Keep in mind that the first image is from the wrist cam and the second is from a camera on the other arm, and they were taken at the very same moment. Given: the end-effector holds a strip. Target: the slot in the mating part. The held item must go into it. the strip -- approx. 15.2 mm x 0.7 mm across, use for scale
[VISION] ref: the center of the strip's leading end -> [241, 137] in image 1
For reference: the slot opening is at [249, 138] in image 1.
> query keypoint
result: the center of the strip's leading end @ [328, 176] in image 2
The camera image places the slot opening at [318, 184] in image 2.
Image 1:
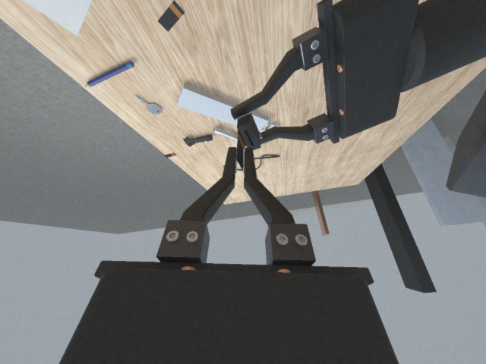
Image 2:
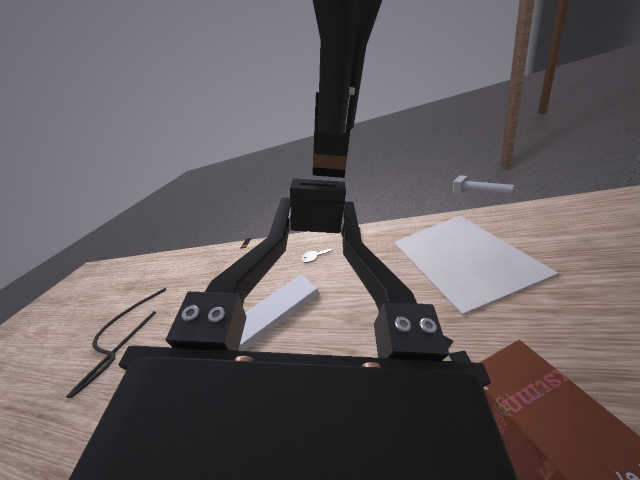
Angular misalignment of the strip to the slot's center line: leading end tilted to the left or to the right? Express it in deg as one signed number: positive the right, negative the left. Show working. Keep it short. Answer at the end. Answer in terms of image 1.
Leading end at [241, 137]
30 mm back along its center line: [241, 163]
If it were straight, that would be at [241, 163]
The difference has a component of 0.0 px to the right
At about 1.49 px/mm, that's 0.0 / 1.49 = 0.0 mm
Its back end leans asin(0.0 / 30) = 0° that way
So: 0
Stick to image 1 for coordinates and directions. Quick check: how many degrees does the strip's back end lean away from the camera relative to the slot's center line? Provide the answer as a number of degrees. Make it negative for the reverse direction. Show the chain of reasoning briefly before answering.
If it were straight, the strip would be seen about 34° from end-on
It's seen about 34° from end-on
Its back end leans 34 - 34 = 0°
So: 0
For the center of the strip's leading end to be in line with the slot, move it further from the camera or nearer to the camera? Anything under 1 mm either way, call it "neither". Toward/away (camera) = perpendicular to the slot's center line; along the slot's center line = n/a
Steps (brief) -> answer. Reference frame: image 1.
Image 1: leading end at [241, 137], slot at [249, 138]
Image 2: leading end at [328, 176], slot at [318, 184]
Let g be the gap along the axis, d the offset away from image 1's camera, and s the offset to the right in image 1
s ≈ -6.0 mm
In image 1 it looks -0.8 mm out along the axis: 0.57 g + 0.82 d + 0.03 s = -0.8
In image 2 it looks 4.1 mm out along the axis: 0.91 g + 0.16 d - 0.38 s = 4.1
Solving: g = 2.4 mm, d = -2.4 mm
So: further
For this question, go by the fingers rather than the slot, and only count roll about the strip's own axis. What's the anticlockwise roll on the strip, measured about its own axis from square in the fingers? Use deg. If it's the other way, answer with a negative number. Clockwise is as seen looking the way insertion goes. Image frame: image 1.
23
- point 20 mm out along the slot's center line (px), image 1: [249, 154]
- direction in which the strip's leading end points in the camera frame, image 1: [0.01, -0.74, 0.67]
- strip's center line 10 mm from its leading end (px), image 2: [330, 155]
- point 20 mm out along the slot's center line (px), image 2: [321, 139]
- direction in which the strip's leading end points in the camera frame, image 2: [-0.06, 0.79, 0.61]
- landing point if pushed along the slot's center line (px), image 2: [328, 181]
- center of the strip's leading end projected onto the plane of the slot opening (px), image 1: [241, 135]
